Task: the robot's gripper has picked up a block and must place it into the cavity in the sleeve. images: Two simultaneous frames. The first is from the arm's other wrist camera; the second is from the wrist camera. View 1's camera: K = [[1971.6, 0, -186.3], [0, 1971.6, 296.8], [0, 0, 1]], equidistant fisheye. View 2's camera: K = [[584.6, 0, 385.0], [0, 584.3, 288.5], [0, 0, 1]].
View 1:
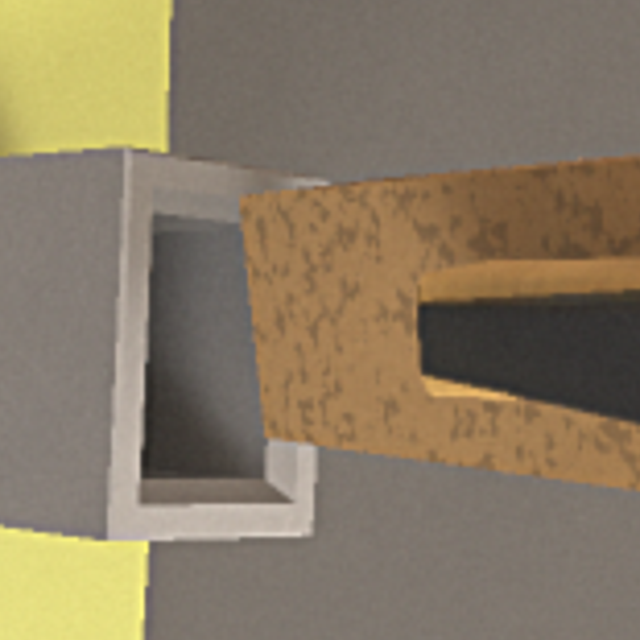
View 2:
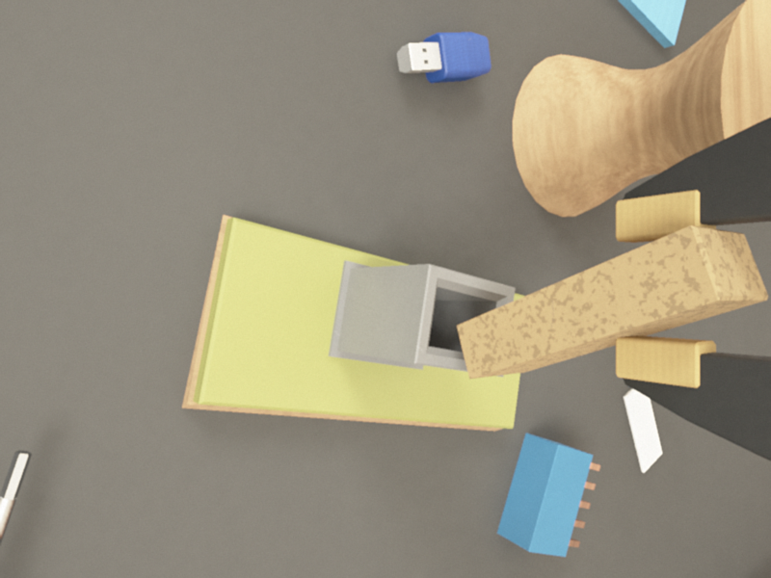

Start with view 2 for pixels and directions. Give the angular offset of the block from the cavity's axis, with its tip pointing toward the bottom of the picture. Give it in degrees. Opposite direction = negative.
+19
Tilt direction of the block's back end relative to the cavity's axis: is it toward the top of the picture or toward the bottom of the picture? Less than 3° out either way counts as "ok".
Up
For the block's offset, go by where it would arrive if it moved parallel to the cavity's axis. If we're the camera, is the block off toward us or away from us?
away from us
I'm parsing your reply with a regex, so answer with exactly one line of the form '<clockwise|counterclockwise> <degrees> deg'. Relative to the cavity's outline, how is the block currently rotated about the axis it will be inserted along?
counterclockwise 11 deg
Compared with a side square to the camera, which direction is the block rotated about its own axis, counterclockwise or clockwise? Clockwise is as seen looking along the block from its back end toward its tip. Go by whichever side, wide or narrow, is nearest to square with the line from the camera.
Clockwise
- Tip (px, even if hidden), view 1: [318, 306]
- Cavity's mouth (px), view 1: [227, 350]
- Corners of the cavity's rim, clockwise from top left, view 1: [168, 211], [293, 227], [281, 481], [156, 481]
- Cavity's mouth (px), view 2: [469, 323]
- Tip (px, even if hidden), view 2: [489, 350]
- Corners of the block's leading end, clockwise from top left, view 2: [457, 328], [507, 326], [519, 371], [468, 376]
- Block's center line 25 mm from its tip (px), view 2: [567, 322]
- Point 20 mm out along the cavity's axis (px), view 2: [528, 327]
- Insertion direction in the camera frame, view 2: [-0.57, 0.00, 0.82]
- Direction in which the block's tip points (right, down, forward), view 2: [-0.57, 0.33, 0.75]
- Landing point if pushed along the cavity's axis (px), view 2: [476, 348]
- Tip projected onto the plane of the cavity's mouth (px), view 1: [278, 306]
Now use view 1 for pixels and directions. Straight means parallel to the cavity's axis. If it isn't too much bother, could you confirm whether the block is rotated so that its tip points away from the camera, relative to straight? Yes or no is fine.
Yes
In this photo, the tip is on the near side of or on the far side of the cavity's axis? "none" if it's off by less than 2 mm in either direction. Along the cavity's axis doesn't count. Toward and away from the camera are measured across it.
Far side
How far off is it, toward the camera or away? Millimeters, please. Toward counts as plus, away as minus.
-6 mm
